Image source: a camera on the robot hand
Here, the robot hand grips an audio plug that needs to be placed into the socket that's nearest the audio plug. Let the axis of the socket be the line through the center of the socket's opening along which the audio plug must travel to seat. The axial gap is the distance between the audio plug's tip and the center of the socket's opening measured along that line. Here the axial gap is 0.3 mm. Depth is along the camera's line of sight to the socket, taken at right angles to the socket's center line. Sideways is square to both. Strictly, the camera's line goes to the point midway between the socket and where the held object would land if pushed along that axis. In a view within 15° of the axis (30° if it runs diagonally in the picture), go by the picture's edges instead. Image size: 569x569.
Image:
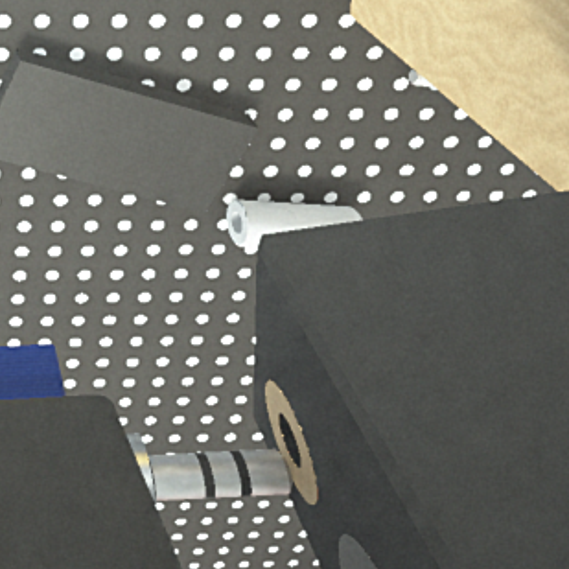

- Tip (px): [286, 470]
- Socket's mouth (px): [289, 439]
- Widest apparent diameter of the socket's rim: 59 px
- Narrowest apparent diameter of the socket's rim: 12 px
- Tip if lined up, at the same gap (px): [287, 440]
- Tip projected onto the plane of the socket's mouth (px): [288, 470]

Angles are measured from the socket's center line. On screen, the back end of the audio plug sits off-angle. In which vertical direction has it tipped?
Up

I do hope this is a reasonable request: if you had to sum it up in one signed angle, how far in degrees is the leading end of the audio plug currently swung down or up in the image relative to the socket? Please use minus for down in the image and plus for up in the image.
-3°

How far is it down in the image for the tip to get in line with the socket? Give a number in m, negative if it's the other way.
-0.0022

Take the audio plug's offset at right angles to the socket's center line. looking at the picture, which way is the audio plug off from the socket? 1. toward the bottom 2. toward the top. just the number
1

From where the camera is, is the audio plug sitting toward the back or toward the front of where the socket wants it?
back

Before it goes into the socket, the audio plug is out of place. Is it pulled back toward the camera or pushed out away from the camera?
Pushed out
